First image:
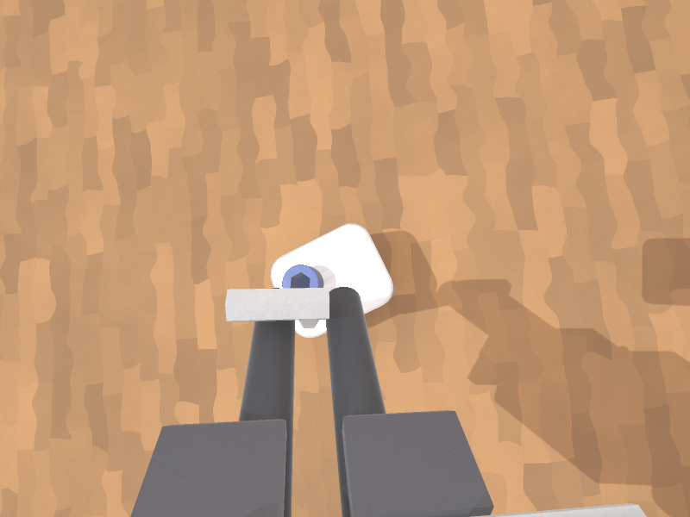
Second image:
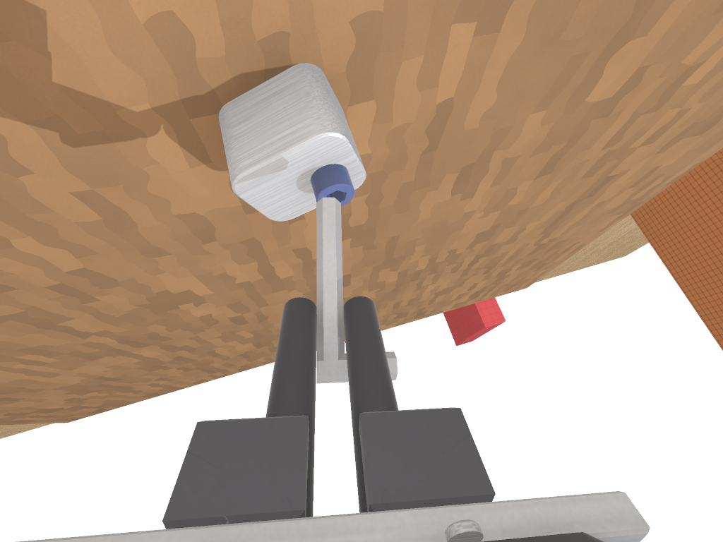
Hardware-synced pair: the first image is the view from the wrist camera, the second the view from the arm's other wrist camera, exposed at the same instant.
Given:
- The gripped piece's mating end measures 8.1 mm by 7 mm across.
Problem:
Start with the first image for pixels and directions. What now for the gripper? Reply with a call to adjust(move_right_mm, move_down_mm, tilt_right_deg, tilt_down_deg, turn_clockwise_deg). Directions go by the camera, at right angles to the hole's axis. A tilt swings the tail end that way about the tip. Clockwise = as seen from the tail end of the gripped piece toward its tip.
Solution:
adjust(-6.0, -13.4, -14, 7, -24)

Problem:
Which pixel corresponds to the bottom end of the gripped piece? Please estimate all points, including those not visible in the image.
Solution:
(308, 318)

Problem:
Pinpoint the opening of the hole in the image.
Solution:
(300, 283)

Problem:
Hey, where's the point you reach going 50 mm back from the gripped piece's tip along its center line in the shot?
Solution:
(310, 305)

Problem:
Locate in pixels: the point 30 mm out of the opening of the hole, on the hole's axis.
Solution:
(277, 279)

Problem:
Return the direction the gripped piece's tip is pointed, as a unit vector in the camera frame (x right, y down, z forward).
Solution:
[-0.10, 0.22, 0.97]

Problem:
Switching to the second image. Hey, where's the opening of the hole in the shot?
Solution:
(336, 197)

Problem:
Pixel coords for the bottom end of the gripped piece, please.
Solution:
(328, 201)

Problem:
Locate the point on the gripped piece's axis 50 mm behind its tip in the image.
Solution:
(330, 355)

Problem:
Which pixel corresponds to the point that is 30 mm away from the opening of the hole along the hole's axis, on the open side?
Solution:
(358, 266)

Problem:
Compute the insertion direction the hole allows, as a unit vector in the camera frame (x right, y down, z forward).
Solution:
[-0.29, -0.89, 0.36]

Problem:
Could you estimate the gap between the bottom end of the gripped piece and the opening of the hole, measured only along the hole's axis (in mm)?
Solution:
10.2 mm

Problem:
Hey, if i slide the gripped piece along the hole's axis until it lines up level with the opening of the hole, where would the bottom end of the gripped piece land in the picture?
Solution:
(321, 177)

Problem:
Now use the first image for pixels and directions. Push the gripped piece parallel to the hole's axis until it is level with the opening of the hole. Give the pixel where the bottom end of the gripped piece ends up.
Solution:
(314, 317)
